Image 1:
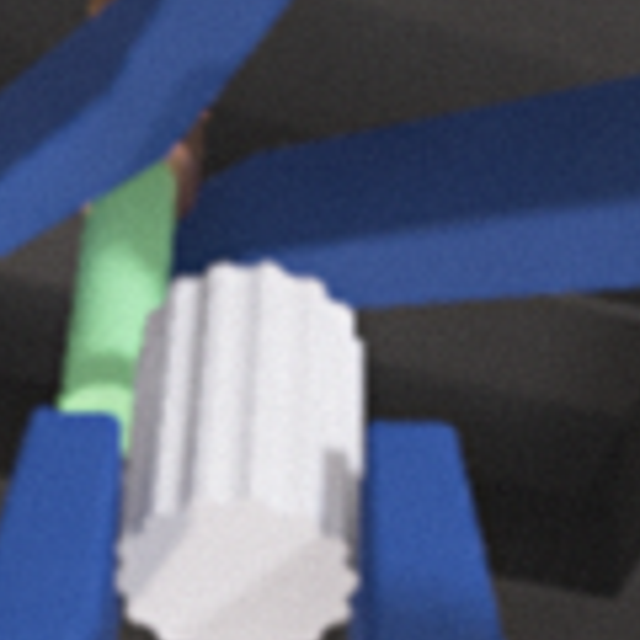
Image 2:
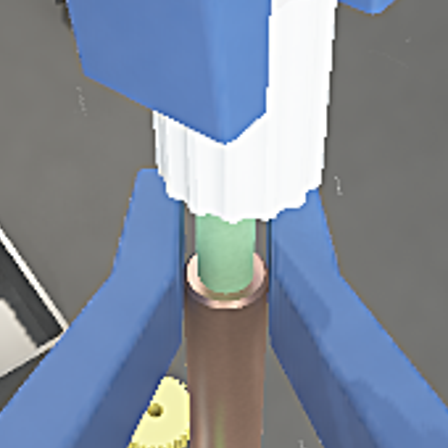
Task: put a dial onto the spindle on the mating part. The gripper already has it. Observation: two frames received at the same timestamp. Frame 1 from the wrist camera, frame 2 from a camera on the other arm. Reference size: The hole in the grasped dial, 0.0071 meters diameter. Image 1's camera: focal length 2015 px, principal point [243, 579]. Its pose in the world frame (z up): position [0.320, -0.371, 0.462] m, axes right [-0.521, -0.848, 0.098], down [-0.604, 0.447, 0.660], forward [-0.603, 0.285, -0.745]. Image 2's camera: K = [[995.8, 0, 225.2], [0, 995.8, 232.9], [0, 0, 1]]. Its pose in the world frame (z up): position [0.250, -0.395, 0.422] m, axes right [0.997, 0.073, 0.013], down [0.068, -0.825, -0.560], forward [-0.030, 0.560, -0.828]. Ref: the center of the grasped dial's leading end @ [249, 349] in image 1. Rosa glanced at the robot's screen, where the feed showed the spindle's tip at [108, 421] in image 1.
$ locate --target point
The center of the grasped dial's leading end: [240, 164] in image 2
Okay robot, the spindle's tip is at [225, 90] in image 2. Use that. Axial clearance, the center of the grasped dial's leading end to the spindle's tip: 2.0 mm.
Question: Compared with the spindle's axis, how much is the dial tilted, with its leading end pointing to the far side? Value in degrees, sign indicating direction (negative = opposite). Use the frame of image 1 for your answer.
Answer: -1
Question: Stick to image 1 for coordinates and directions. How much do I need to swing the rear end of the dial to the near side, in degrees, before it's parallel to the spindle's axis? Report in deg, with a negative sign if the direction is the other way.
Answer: 1
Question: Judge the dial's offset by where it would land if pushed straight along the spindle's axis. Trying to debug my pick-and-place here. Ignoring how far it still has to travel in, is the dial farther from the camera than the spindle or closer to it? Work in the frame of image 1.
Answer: Closer
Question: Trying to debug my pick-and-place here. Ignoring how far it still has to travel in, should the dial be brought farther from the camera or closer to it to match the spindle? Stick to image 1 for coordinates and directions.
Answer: Farther
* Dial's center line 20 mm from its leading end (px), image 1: [235, 575]
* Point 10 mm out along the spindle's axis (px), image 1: [97, 523]
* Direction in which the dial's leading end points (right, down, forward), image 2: [0.01, 0.71, 0.71]
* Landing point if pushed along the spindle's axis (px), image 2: [240, 181]
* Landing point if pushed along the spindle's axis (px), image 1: [250, 329]
